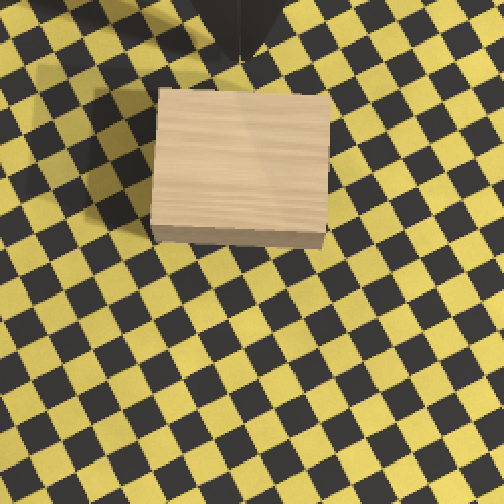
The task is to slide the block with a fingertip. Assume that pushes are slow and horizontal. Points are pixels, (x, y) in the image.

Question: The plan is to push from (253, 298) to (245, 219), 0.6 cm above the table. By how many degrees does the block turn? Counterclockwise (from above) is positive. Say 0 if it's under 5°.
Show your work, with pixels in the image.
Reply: In the image, it goes mostly up.
The center of mass is at (241, 170). Projected to the push's height, it's at (241, 175).
The push's line passes through the center of mass.
Pushing up, through the center of mass, slides it with almost no turn.
Answer: 0
